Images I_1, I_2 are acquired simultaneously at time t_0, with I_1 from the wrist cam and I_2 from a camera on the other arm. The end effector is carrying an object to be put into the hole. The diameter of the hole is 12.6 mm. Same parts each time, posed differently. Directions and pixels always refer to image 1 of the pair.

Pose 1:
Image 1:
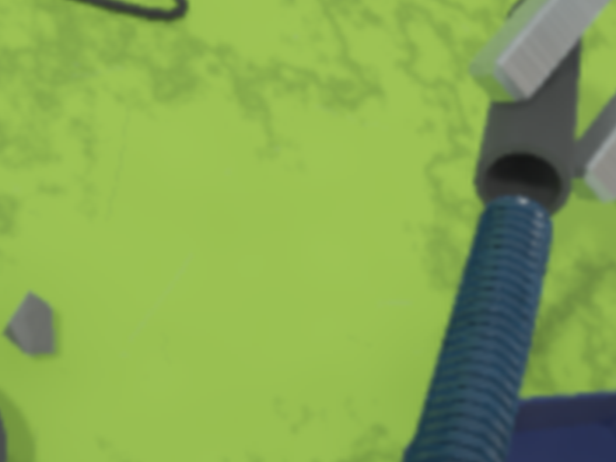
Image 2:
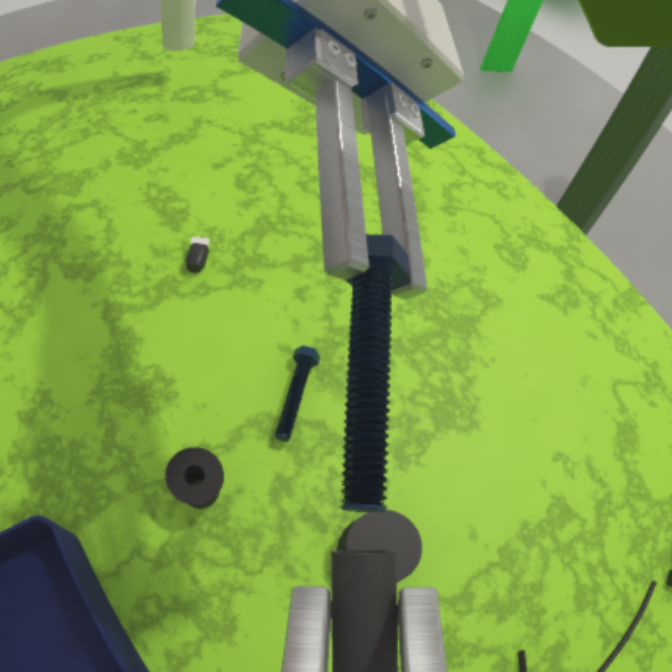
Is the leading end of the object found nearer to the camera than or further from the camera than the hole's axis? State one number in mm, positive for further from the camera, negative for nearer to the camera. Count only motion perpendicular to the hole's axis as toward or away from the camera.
0.0
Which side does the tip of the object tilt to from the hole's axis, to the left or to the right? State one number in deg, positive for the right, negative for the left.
+3.6

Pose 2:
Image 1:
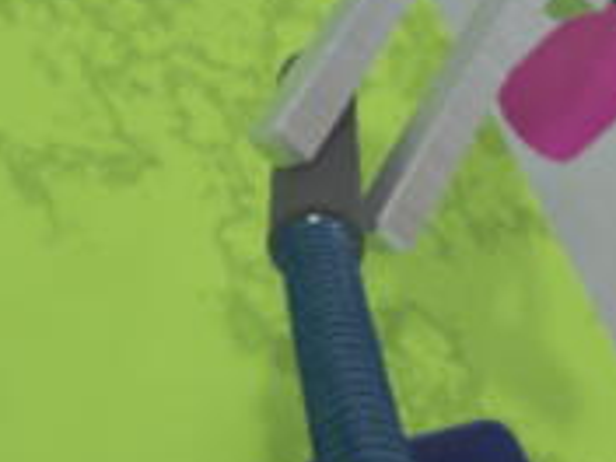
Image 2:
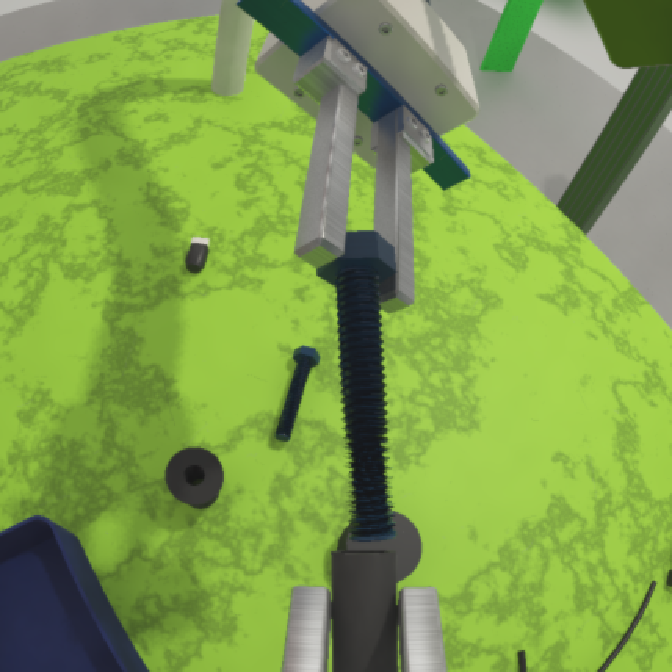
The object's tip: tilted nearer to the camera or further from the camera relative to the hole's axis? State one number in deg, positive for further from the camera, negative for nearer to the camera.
+1.7
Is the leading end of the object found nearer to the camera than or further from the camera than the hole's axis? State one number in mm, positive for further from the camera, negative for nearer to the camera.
-3.0
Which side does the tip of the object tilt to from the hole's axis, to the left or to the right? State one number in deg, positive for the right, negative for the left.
-6.6

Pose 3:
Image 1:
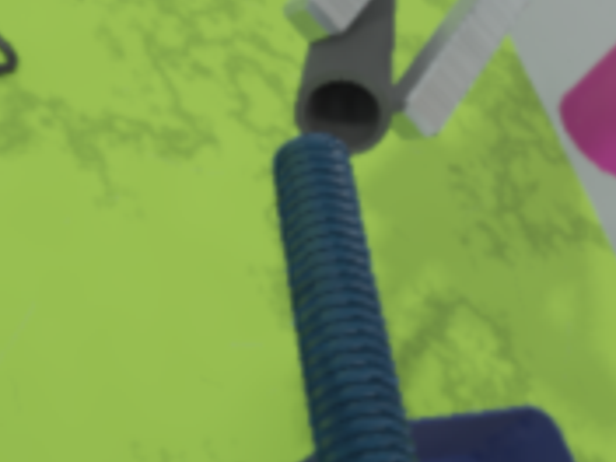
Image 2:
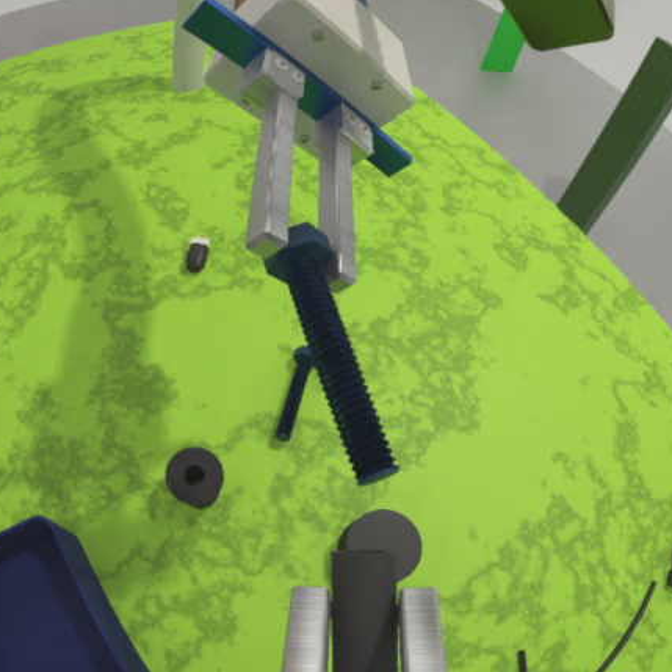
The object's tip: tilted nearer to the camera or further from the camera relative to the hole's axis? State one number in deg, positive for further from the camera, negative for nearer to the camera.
-14.7
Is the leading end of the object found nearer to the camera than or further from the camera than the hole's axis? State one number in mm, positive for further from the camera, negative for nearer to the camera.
-1.7
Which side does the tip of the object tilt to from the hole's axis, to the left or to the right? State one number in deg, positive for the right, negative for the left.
-13.6
